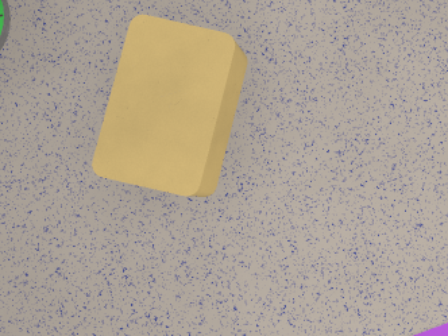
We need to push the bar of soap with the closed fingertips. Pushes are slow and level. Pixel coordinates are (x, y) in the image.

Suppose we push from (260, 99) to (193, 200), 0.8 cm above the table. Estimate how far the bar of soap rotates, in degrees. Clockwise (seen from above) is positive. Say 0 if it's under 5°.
11
